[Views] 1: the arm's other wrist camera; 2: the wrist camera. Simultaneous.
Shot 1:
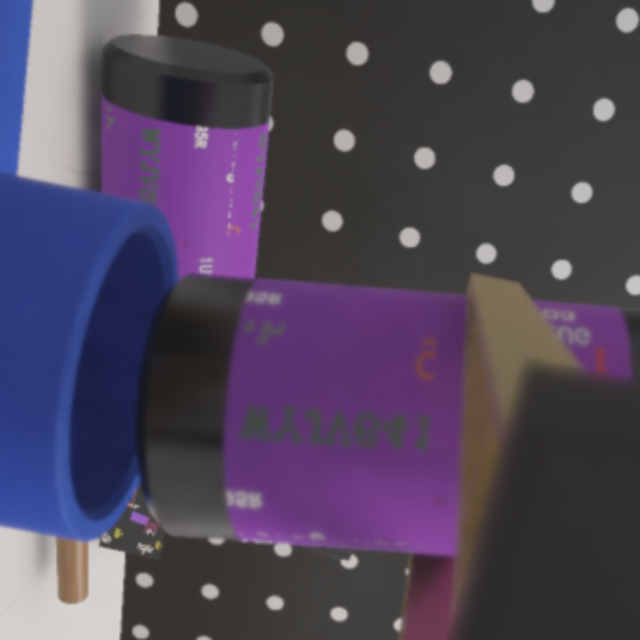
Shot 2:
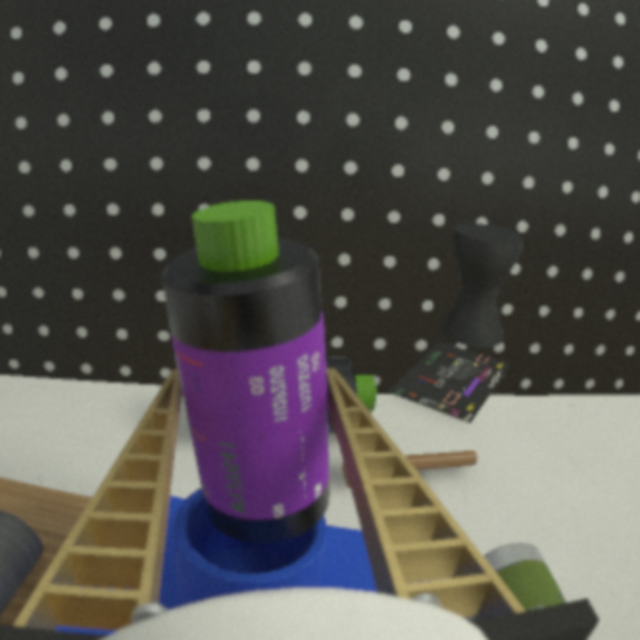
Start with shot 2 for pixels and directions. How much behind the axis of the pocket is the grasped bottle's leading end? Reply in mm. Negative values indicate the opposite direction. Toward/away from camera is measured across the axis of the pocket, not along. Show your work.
Shot 2: leading end at (267,502), pocket at (250,523)
Shot 1: leading end at (175,404), pocket at (129,374)
Let g be the gap along the axis, d the offset away from shot 2's camera, and s the offset to the right in shot 2
s ≈ 5.1 mm
In shot 2 it looks 6.7 mm out along the axis: 0.7 g + 0.71 d - 0.01 s = 6.7
In shot 1 it looks 7.2 mm out along the axis: 0.96 g + 0.25 d + 0.12 s = 7.2
Solving: g = 5.9 mm, d = 3.7 mm
Answer: +3.7
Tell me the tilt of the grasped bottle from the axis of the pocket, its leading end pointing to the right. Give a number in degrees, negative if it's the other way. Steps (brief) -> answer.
Leading end at (267,502)
50 mm back along its center line: (251,365)
If it were straight, that would be at (275,366)
The difference has a component of 23.5 px to the left
At about 3.73 px/mm, that's 23.5 / 3.73 = 6.3 mm
Its back end leans asin(6.3 / 50) = 7° that way, so its leading end points to the right
Answer: +7
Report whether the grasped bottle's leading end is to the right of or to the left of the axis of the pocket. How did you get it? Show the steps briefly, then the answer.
Leading end at (267,502), pocket at (250,523)
Gap along the axis ≈ 5.8 mm
Pushed straight in, it lands at (267,515)
Its miss has a component of 16.0 px to the right
Scale that way ≈ 3.14 px/mm
Offset = 16.0 / 3.14 = 5.1 mm
Answer: Right
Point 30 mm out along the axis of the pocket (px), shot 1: (335,414)
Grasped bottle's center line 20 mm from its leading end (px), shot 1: (308,414)
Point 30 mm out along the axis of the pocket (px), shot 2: (253,450)
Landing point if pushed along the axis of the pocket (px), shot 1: (135,396)
